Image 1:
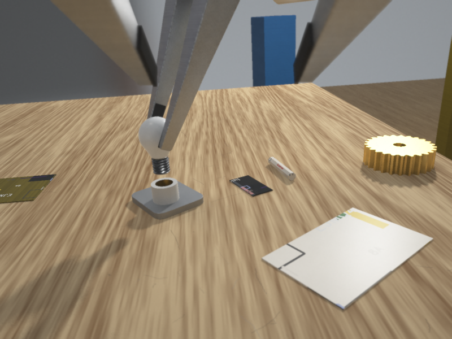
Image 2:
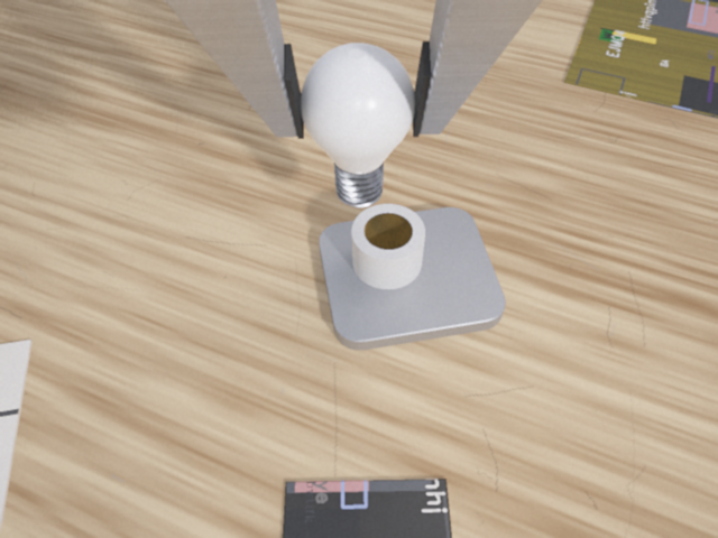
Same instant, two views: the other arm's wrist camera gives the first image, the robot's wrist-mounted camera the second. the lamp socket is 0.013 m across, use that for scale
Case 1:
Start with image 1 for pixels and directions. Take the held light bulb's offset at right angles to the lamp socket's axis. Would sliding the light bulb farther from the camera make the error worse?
No
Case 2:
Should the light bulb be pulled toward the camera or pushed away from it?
pushed
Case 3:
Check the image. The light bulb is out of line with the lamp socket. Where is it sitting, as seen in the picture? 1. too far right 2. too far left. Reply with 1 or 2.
2
